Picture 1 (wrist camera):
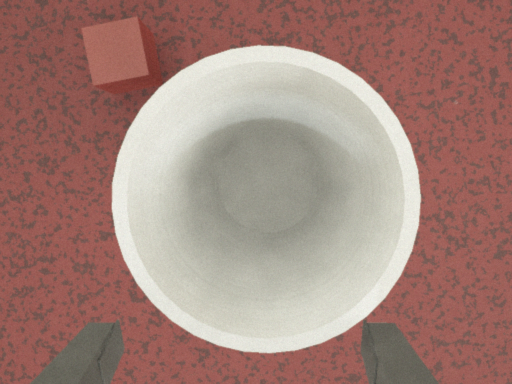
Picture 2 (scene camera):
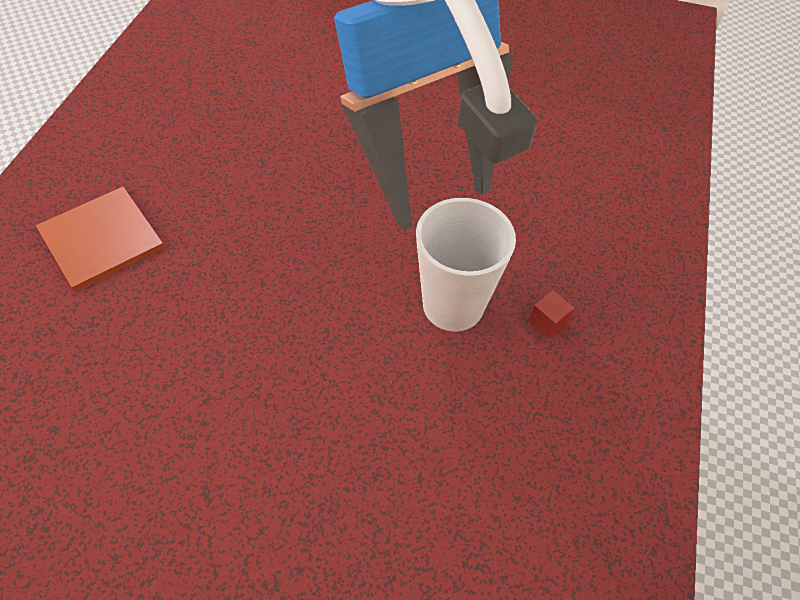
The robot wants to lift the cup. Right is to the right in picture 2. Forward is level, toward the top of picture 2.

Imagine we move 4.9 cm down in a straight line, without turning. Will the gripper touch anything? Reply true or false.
false
